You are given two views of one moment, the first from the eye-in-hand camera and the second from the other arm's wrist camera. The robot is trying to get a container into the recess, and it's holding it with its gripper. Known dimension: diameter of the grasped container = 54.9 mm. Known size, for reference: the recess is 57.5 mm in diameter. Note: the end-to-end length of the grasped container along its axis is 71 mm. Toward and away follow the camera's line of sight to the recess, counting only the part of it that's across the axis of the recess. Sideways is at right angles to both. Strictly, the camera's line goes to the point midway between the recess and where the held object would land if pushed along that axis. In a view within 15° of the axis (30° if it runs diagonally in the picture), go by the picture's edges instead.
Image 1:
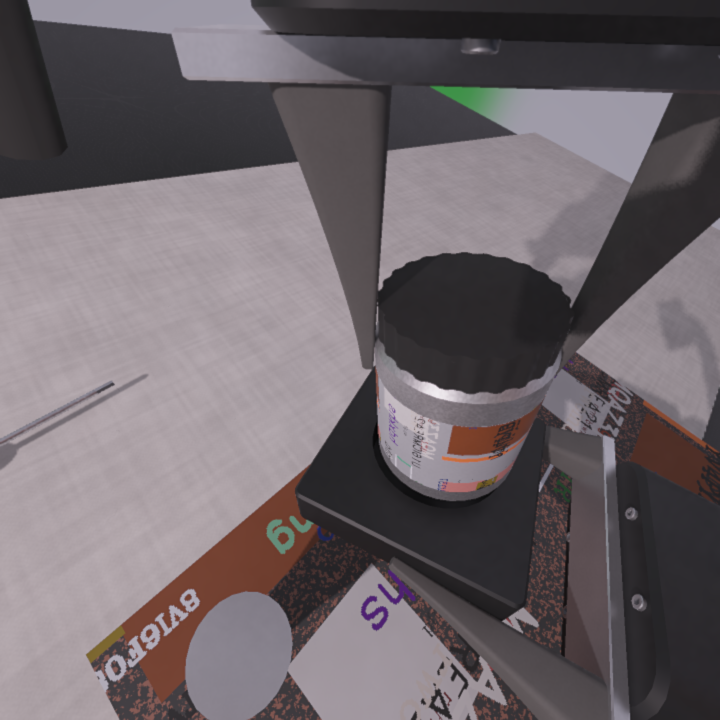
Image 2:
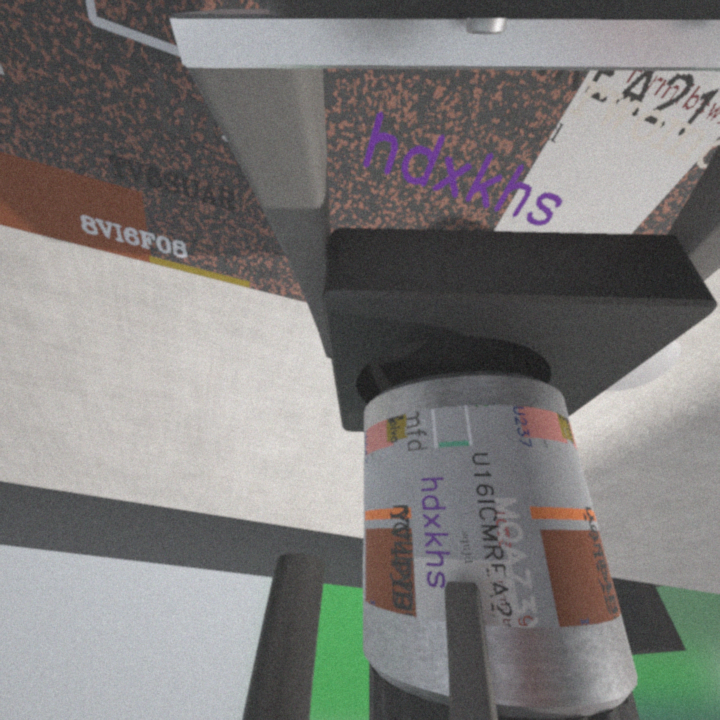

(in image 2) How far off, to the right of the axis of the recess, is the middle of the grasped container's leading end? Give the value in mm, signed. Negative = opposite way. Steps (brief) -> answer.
Leading end at (456, 406), recess at (448, 388)
Gap along the axis ≈ 6.7 mm
Pushed straight in, it lands at (454, 386)
Its miss has a component of 6.7 px to the right
Scale that way ≈ 3.35 px/mm
Offset = 6.7 / 3.35 = 2.0 mm
=> 2.0
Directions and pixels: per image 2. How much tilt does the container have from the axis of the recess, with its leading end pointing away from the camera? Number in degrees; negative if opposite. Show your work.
If it were straight, the container would be seen about 67° from end-on
It's seen about 72° from end-on
Its rear end leans 72 - 67 = 5° further from the camera, so its leading end points nearer to the camera
=> -5
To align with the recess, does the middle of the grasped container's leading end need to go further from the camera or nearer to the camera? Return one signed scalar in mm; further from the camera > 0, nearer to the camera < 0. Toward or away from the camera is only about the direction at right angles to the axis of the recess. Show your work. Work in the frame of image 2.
Image 2: leading end at (456, 406), recess at (448, 388)
Image 1: leading end at (444, 438), recess at (437, 443)
Let g be the gap along the axis, d the offset away from image 2's camera, and s the offset to the right in image 2
s ≈ 2.0 mm
In image 2 it looks 5.4 mm out along the axis: 0.9 g + 0.43 d = 5.4
In image 1 it looks 1.9 mm across the axis (right is positive): -0.98 d + 0.21 s = 1.9
Solving: g = 6.7 mm, d = -1.5 mm
=> 1.5
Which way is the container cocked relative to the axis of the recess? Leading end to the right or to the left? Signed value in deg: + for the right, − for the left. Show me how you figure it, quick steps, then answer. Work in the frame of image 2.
Leading end at (456, 406)
30 mm back along its center line: (470, 518)
If it were straight, that would be at (468, 517)
The difference has a component of 1.7 px to the right
At about 4.09 px/mm, that's 1.7 / 4.09 = 0.4 mm
Its rear end leans asin(0.4 / 30) = 1° that way, so its leading end points to the left
=> -1
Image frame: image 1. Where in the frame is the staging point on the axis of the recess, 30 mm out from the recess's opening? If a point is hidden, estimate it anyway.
(451, 399)
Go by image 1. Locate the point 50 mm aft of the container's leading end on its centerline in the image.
(460, 351)
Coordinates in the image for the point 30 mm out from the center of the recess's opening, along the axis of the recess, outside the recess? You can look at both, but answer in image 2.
(457, 490)
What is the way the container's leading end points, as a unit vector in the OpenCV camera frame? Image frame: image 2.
[0.01, -0.90, 0.44]
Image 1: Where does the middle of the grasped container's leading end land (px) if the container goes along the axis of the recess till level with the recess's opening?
(441, 447)
